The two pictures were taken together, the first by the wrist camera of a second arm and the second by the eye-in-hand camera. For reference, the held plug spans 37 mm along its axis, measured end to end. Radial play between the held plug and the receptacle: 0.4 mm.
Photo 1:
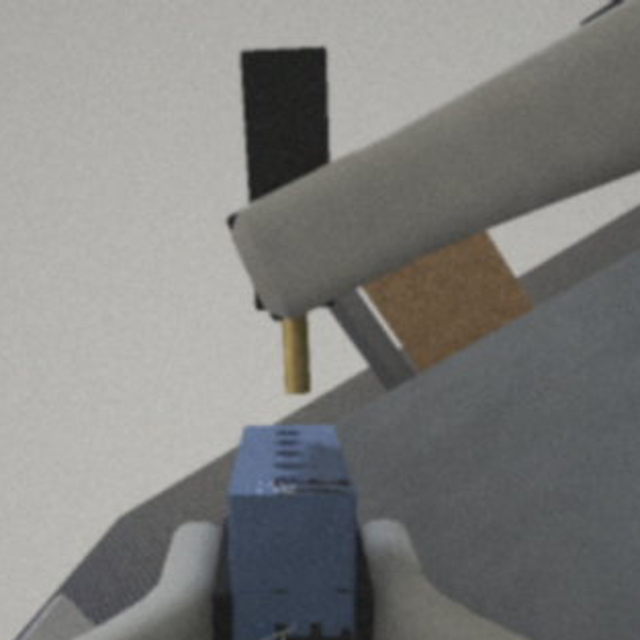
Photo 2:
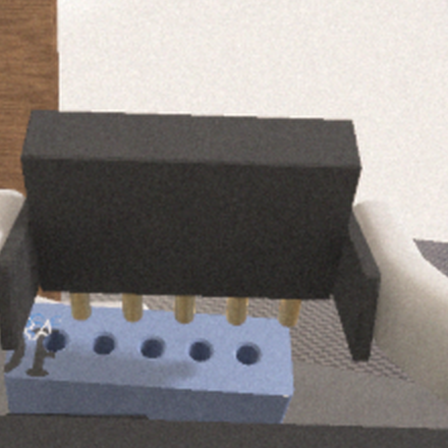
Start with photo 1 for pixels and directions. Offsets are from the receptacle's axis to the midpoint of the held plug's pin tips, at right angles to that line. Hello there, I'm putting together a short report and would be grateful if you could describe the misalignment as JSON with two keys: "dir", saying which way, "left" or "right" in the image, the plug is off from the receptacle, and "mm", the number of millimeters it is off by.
{"dir": "right", "mm": 0.9}

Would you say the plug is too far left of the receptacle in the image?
No

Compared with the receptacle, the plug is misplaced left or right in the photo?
Right

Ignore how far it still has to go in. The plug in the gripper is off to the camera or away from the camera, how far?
Away from the camera, 4.5 mm.

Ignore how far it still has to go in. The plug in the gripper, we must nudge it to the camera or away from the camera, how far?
To the camera, 4.5 mm.

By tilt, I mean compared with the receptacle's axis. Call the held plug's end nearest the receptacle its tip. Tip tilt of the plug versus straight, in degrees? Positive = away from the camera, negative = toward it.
+4°

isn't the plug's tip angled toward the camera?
no

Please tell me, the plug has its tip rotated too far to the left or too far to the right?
Too far to the right.

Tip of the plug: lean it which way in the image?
Left
